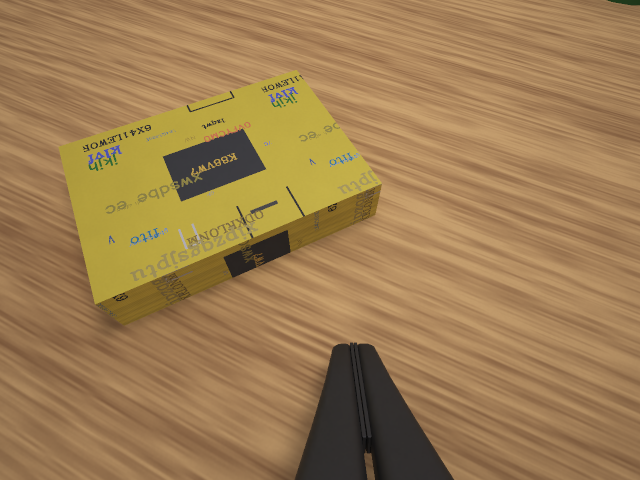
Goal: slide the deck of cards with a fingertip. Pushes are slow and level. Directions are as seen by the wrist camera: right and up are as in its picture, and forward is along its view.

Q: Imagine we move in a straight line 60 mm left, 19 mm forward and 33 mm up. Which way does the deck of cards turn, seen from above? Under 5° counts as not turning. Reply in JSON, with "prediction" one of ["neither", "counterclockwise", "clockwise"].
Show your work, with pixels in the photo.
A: The push goes from (353, 349) to (171, 237).
In the photo, it goes mostly left.
The center of mass is at (221, 181).
The push's line passes below the center of mass.
Pushing left, below the center of mass, turns it clockwise.
Answer: {"prediction": "clockwise"}

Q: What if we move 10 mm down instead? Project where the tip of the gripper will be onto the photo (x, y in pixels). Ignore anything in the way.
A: (353, 383)

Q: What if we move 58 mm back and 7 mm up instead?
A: (387, 411)
